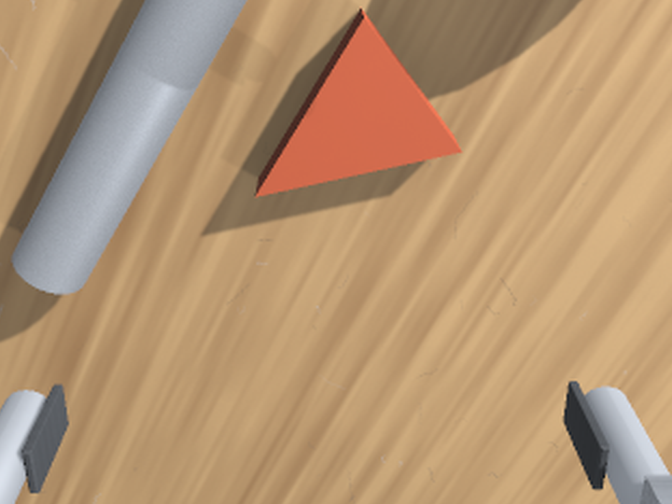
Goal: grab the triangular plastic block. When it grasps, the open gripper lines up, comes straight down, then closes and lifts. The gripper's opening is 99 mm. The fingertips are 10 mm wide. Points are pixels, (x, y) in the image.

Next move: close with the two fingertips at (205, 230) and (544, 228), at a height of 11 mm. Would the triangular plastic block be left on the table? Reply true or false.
true
